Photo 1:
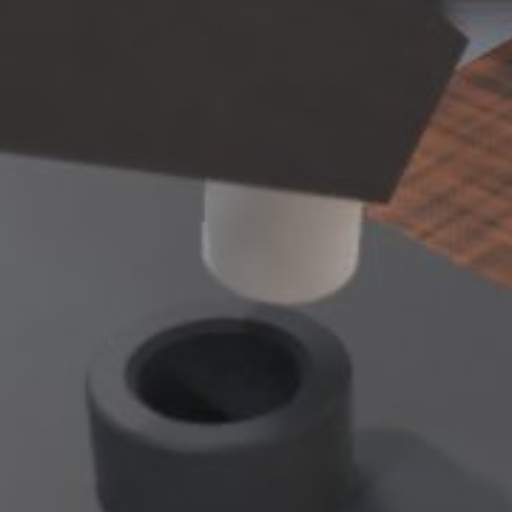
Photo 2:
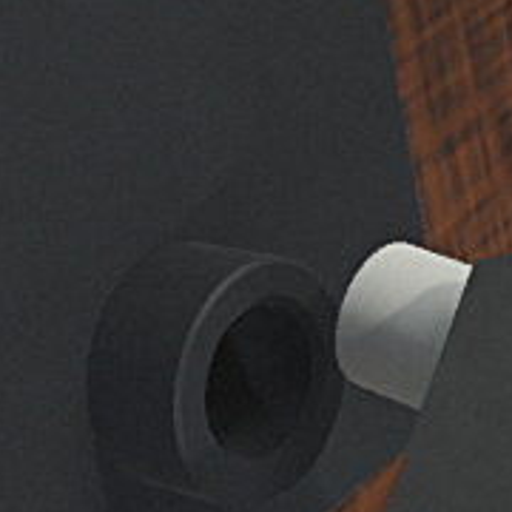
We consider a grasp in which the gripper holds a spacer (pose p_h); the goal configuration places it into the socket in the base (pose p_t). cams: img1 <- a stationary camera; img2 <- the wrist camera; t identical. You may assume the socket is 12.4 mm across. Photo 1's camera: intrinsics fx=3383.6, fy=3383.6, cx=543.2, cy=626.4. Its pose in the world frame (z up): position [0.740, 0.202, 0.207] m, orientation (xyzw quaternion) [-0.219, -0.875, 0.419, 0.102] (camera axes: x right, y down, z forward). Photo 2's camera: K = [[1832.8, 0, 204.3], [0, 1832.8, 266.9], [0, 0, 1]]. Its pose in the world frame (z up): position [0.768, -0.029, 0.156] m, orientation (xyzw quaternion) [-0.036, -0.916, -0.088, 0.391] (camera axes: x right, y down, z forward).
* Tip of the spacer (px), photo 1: x=280, y=252
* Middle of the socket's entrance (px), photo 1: x=218, y=370
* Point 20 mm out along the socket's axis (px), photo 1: x=199, y=135
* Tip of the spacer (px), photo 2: x=382, y=313
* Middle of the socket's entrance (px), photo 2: x=267, y=384
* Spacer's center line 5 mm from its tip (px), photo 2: x=434, y=334
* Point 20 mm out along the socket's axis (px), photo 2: x=481, y=434
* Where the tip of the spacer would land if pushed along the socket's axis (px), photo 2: x=332, y=304
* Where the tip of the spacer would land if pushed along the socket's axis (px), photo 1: x=283, y=309

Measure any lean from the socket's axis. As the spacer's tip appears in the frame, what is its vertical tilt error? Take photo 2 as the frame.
Tip tilted up

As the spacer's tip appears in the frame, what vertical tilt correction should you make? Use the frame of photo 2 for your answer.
Tip tilted down

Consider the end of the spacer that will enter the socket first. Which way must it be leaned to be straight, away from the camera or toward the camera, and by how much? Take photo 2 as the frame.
Away from the camera, 5.1°

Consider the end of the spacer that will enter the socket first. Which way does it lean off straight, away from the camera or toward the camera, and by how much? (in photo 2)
Toward the camera, 5.1°

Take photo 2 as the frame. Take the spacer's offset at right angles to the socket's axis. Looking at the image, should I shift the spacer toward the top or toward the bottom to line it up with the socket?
Shift it toward the bottom of the image.

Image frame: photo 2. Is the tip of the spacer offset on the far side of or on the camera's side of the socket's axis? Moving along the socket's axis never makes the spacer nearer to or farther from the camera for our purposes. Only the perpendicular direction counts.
Far side

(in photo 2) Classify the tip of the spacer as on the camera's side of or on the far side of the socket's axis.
Far side

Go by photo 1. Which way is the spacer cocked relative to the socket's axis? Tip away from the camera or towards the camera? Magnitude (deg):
8.2° away

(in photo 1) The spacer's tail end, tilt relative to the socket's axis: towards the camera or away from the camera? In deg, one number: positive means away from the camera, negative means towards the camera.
-8.2
